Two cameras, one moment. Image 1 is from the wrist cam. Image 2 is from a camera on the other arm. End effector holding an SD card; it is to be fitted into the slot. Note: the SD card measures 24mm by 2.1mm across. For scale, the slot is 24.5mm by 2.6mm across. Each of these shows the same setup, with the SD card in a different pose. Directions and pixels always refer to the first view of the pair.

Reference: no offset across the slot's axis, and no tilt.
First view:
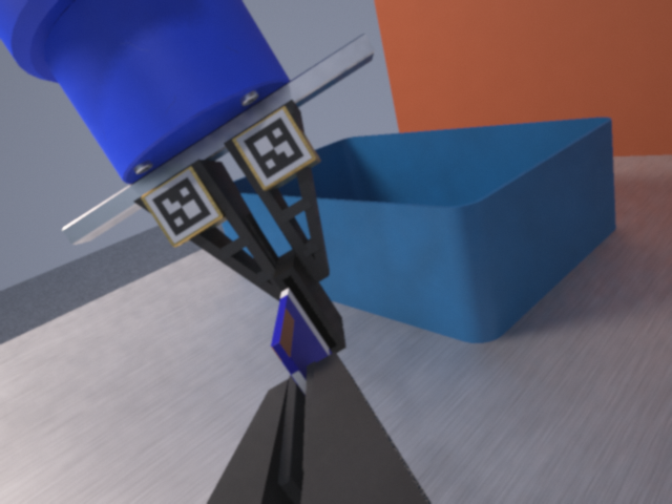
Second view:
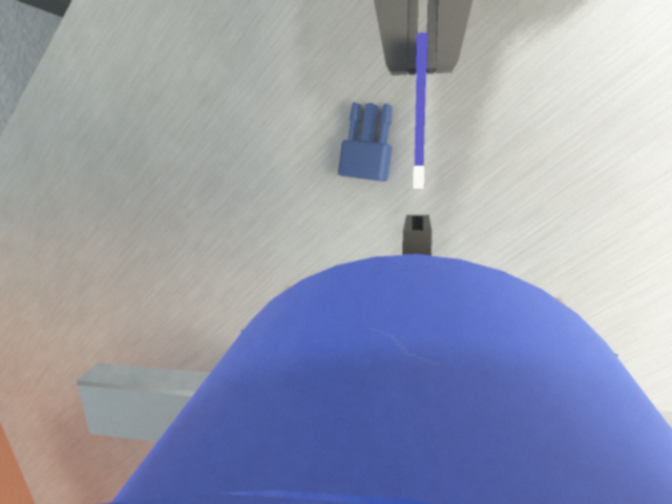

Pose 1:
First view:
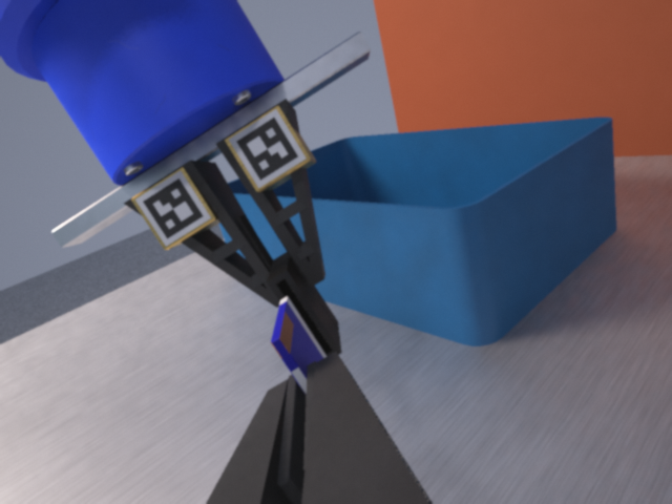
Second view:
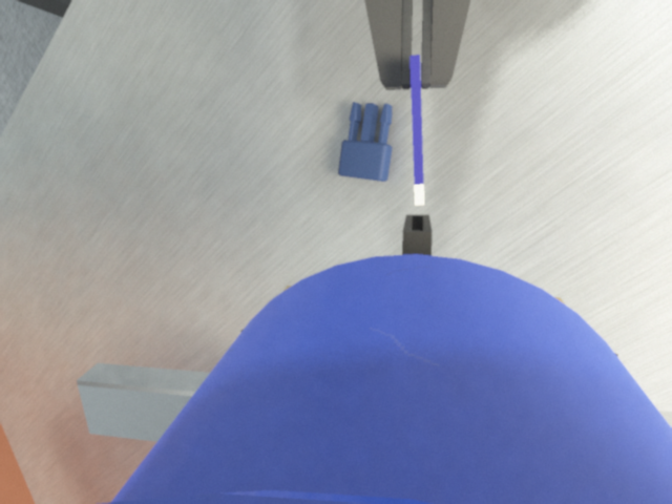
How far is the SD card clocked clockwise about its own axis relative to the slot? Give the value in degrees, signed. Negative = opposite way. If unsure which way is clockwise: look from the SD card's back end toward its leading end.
0.0

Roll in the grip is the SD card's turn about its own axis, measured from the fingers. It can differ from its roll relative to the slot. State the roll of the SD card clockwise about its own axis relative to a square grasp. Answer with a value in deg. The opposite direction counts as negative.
-0.1

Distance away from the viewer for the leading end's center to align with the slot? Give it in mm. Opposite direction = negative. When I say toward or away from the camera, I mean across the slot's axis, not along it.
-2.4

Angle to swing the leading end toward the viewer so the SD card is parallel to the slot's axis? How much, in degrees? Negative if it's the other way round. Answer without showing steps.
5.2
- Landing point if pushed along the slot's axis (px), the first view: (309, 326)
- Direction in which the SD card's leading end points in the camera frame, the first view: [-0.03, -0.15, 0.99]

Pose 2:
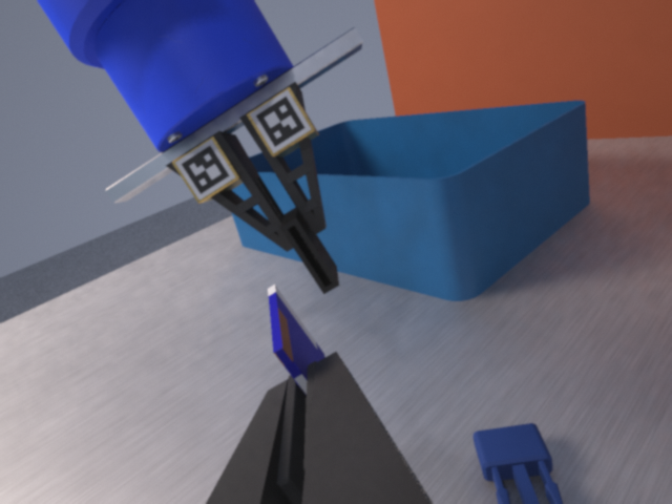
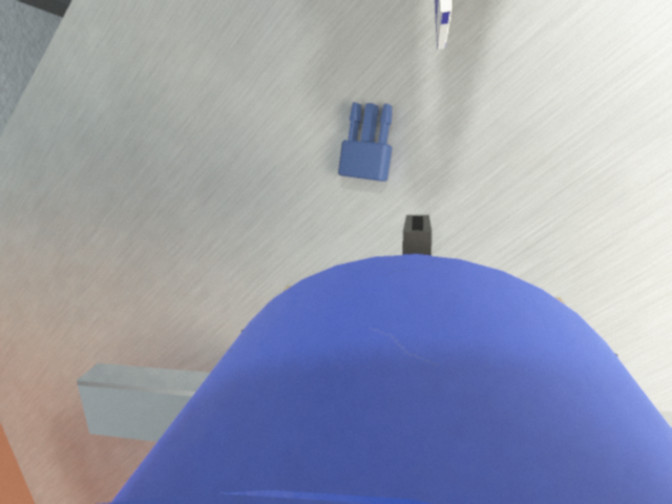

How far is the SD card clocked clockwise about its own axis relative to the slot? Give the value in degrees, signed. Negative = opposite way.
0.0

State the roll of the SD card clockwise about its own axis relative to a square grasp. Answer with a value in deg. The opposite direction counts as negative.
0.2

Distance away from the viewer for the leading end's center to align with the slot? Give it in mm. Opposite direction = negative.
-4.5

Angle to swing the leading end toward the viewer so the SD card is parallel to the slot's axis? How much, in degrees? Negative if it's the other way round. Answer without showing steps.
-1.8
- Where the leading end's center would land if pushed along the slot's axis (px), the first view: (301, 268)
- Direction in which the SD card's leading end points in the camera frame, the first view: [-0.15, -0.30, 0.94]

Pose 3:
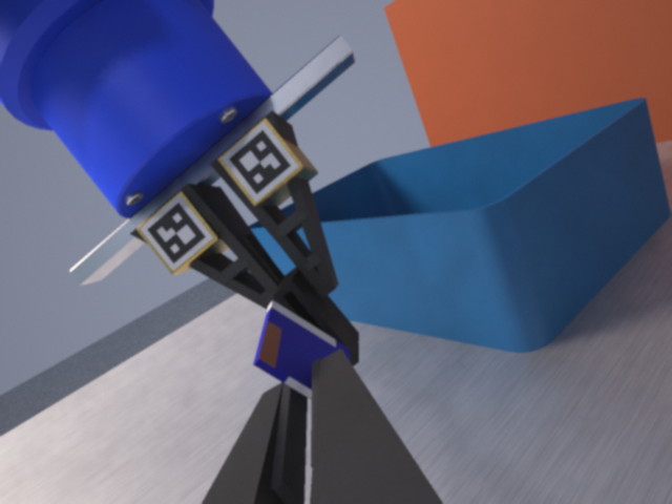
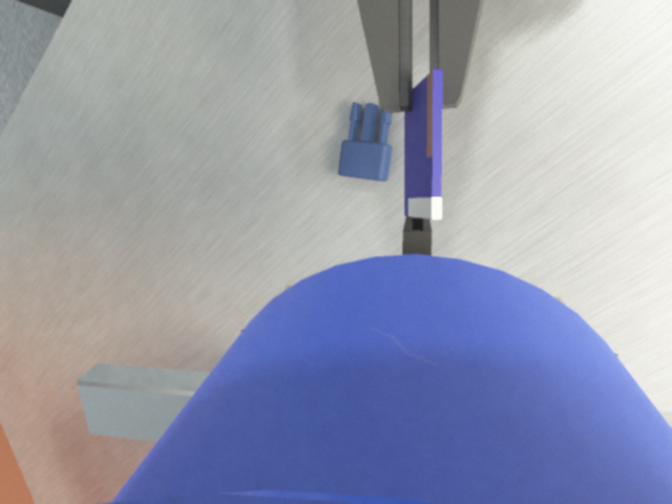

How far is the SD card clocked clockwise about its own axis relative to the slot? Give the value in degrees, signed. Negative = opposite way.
-16.3

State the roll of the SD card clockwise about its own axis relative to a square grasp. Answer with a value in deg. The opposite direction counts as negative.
-23.9

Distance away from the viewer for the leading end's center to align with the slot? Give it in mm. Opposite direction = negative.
0.4

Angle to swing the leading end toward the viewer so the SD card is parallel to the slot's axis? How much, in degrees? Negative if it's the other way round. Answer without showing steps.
-2.5
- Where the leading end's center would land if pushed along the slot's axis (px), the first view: (309, 325)
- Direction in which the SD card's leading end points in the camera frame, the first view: [-0.02, -0.24, 0.97]

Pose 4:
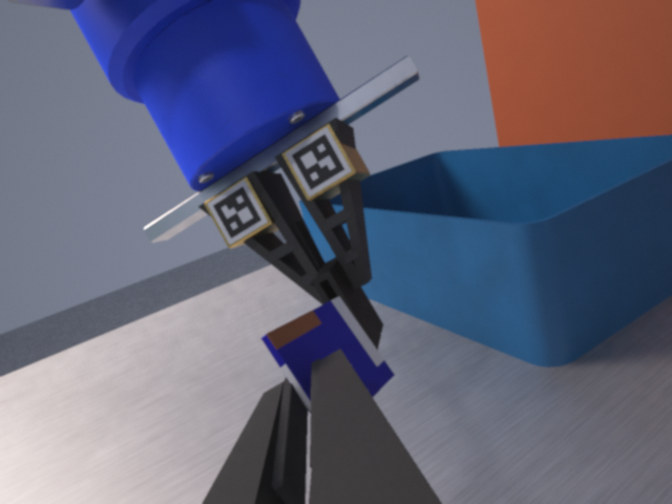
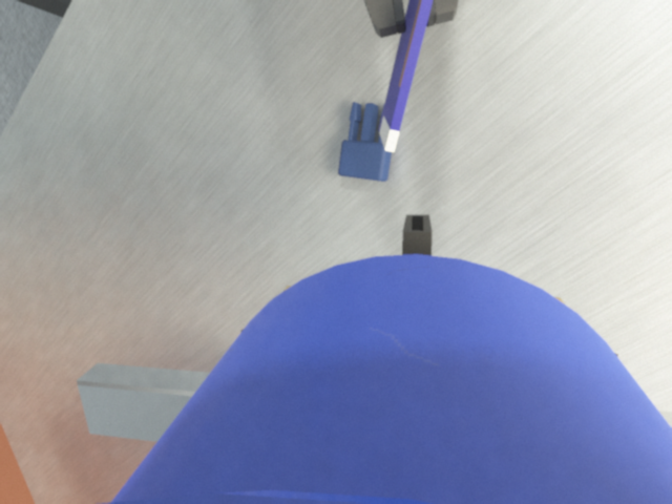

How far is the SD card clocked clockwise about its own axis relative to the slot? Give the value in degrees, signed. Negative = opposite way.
-10.3

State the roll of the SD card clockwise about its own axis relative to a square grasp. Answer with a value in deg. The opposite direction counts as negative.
-6.1

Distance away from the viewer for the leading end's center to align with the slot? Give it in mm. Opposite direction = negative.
5.1
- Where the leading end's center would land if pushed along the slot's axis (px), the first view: (372, 310)
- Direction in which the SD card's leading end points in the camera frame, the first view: [0.48, -0.15, 0.86]

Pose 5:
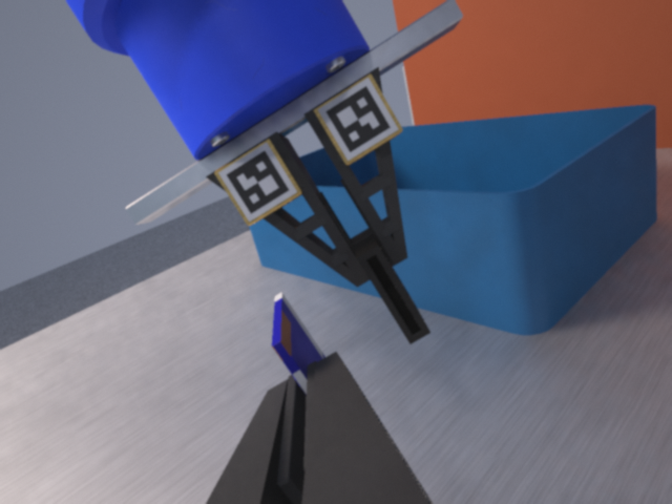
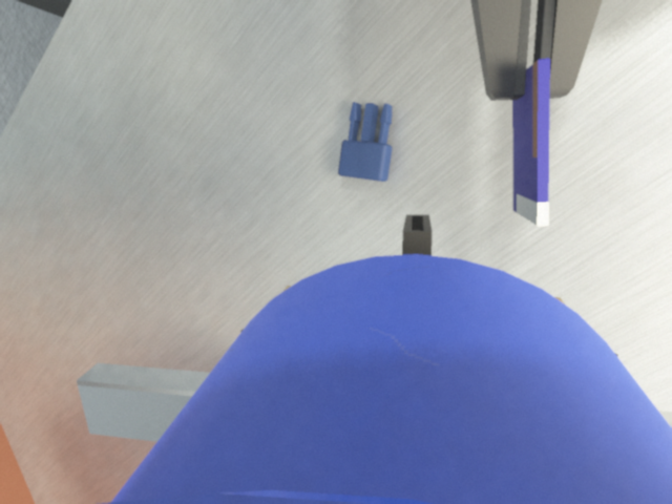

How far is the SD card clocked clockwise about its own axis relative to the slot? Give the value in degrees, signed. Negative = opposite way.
0.0

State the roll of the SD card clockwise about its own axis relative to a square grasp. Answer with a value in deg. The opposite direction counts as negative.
0.0

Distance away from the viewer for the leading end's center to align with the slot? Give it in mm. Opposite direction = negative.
-4.3

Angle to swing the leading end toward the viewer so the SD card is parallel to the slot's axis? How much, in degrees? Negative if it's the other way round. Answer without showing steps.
1.5
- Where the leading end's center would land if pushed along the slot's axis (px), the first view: (303, 327)
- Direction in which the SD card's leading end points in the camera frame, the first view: [-0.08, -0.20, 0.98]
